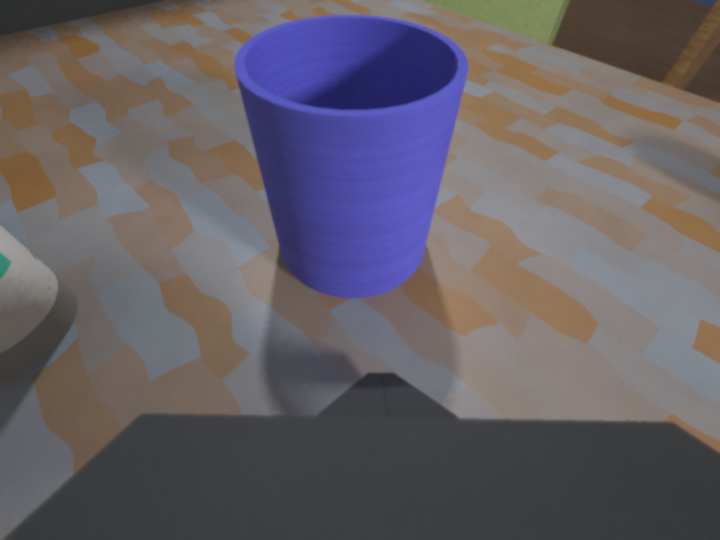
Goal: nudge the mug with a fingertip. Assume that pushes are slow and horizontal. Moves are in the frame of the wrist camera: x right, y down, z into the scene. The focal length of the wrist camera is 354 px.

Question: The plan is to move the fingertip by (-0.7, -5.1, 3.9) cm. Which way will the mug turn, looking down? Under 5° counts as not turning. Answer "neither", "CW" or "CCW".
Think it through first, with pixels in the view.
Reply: The push goes from (380, 383) to (362, 261).
In the view, it goes mostly up.
The center of mass is at (353, 172). Projected to the push's height, it's at (353, 219).
The push's line passes through the center of mass.
Pushing up, through the center of mass, slides it with almost no turn.
Answer: neither
